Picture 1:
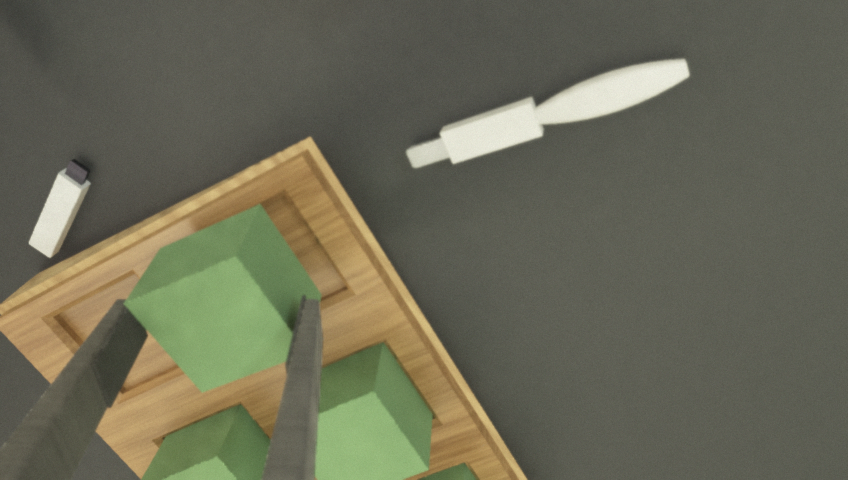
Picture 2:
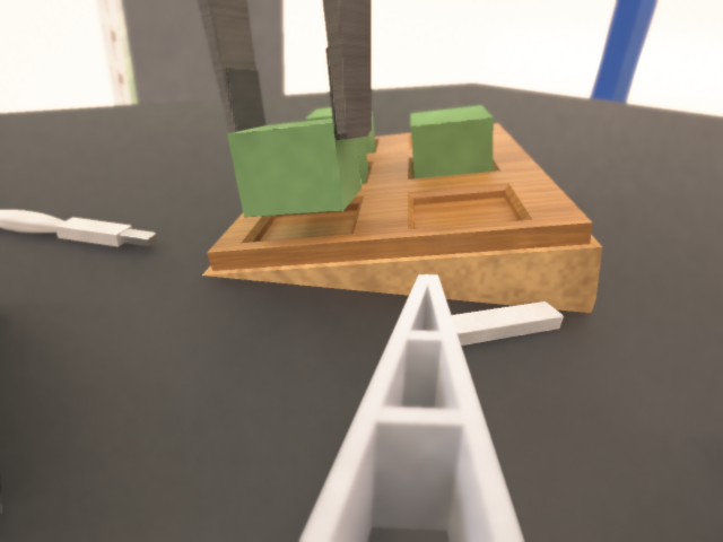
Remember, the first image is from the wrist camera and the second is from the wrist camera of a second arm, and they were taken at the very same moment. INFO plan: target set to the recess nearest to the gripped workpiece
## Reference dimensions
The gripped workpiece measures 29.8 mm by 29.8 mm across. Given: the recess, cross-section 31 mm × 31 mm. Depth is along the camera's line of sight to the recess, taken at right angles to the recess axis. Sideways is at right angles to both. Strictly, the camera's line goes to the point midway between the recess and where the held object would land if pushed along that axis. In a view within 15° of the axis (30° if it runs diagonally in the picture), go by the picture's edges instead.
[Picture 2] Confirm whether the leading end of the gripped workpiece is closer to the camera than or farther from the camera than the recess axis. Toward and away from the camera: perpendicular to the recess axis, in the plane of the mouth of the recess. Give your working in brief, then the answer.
Picture 2: leading end at [307, 202], recess at [307, 217]
Picture 1: leading end at [242, 271], recess at [268, 270]
Let g be the gap along the axis, d the offset away from picture 2's camera, and s the offset to the right in picture 2
s ≈ 0.9 mm
In picture 2 it looks 4.8 mm out along the axis: 0.94 g + 0.33 d = 4.8
In picture 1 it looks -5.4 mm across the axis (right is positive): 0.96 d - 0.27 s = -5.4
Solving: g = 7.0 mm, d = -5.4 mm
Final answer: closer

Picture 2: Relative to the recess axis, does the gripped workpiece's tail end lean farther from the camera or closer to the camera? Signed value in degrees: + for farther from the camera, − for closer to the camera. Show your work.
If it were straight, the gripped workpiece would be seen about 73° from end-on
It's seen about 79° from end-on
Its tail end leans 79 - 73 = 6° farther from the camera, so its leading end points closer to the camera
Final answer: 6

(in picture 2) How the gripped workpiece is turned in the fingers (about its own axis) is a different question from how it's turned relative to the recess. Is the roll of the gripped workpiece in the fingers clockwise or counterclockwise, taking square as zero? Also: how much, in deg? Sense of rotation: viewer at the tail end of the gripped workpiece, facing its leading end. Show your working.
Across its leading end, its midline runs from [262, 205] to [353, 198]
Square in the fingers, that would run from [273, 200] to [344, 203]
So it's rolled about 25° counterclockwise
Final answer: 25° counterclockwise

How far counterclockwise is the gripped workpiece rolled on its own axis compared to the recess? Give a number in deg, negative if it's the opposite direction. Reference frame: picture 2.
-4

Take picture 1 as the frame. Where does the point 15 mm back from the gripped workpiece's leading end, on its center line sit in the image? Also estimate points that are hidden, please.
[227, 306]

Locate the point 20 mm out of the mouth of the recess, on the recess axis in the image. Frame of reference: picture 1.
[245, 309]

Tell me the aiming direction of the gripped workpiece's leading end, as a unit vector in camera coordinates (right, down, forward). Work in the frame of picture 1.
[0.01, -0.52, 0.85]

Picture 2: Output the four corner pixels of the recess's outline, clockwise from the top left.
[274, 206], [358, 198], [348, 232], [248, 240]

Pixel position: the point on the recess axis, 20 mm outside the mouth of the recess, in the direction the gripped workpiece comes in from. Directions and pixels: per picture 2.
[296, 157]

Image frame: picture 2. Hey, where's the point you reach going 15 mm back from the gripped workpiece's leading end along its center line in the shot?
[299, 153]

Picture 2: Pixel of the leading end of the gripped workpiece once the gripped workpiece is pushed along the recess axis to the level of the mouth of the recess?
[311, 222]

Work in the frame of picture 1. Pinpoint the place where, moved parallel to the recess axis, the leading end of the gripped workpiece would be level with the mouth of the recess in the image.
[250, 259]
